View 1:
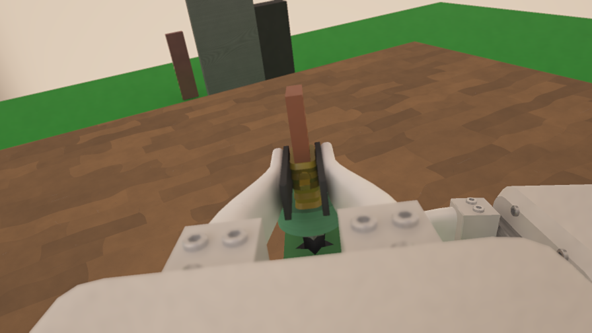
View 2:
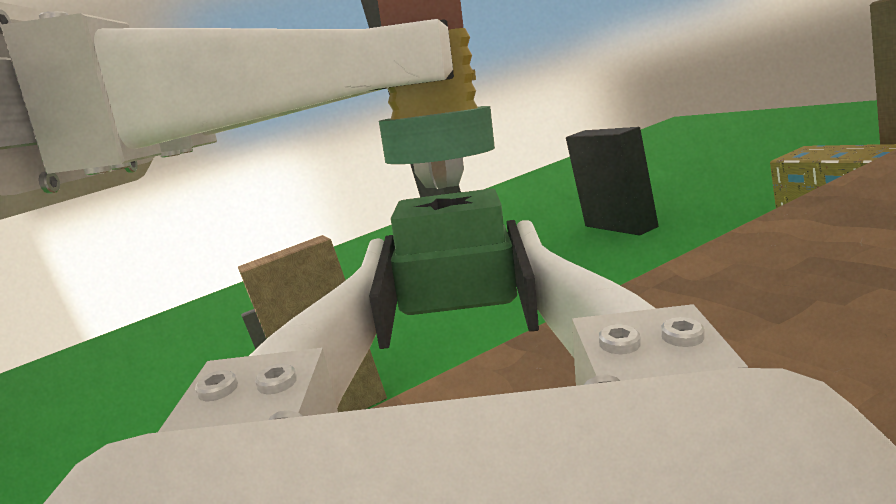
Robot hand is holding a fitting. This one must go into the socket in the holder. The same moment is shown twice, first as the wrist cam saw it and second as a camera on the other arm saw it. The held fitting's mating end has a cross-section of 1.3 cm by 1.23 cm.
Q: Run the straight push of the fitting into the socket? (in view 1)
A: Yes. It's lined up and straight, so guide it straight in.
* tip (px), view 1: (313, 234)
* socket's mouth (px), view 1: (314, 243)
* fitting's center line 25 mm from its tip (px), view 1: (305, 179)
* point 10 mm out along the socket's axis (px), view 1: (311, 222)
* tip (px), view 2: (444, 185)
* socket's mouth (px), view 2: (446, 202)
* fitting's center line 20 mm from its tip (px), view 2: (433, 104)
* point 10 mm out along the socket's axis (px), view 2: (441, 163)
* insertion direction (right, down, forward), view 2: [0.13, 0.96, 0.26]
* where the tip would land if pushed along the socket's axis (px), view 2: (446, 202)
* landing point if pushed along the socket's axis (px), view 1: (314, 243)
